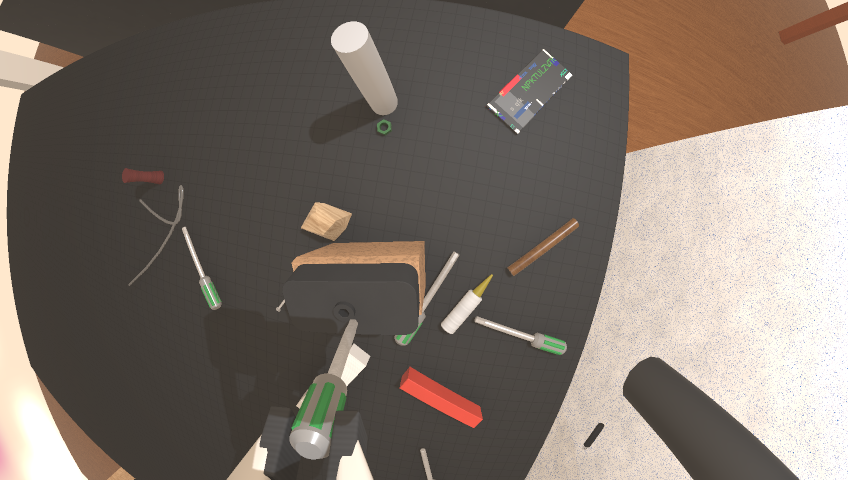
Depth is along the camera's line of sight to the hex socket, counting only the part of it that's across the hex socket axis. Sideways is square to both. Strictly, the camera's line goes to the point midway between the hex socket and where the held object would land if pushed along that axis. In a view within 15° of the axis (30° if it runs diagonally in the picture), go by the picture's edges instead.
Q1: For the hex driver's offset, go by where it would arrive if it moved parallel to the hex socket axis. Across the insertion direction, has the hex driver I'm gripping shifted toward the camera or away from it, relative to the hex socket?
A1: It has shifted away from the camera.
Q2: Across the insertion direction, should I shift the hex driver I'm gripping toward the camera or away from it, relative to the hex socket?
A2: I should shift it toward the camera.
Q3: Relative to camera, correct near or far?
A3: Near
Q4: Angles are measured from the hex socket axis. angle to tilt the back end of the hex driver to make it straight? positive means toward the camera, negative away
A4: -15°
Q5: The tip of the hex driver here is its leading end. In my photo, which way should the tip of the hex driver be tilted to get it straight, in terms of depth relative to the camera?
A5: Toward the camera
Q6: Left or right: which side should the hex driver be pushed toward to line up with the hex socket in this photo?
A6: left
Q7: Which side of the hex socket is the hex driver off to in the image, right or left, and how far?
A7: Right, 8 mm
